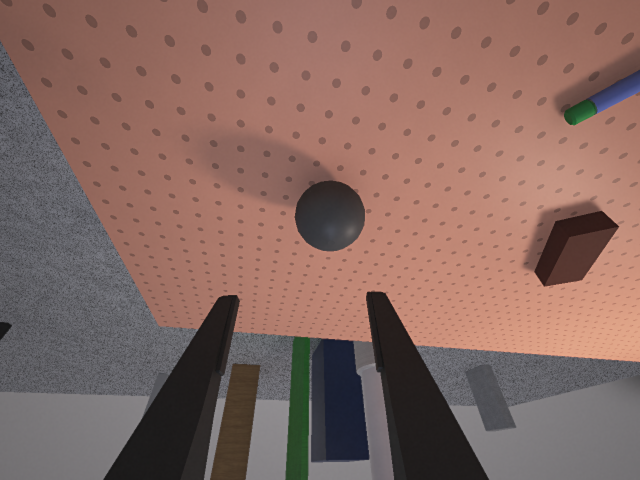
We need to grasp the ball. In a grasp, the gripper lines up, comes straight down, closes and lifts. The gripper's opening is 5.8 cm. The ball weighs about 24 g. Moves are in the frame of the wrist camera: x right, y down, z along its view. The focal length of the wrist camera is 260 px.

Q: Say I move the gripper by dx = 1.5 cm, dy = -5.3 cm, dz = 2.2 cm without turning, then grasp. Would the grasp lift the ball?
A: No

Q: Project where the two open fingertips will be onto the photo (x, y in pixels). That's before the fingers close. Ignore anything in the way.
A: (279, 190) and (386, 187)

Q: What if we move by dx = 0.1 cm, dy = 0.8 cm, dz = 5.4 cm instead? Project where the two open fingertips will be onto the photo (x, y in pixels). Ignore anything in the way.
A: (266, 291) and (354, 289)

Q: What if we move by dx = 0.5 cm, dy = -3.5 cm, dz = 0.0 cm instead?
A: (250, 219) and (377, 216)

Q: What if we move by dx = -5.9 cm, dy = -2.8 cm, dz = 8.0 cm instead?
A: (194, 238) and (270, 236)

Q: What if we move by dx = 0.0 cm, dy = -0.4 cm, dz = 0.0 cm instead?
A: (238, 288) and (366, 285)

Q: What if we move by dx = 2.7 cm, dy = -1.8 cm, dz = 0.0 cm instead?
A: (297, 258) and (425, 255)

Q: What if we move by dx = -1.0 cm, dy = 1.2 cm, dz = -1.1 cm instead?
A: (207, 331) and (347, 328)

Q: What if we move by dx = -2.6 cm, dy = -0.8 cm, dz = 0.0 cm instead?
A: (181, 280) and (308, 276)

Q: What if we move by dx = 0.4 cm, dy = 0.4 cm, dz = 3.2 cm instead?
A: (263, 292) and (363, 290)
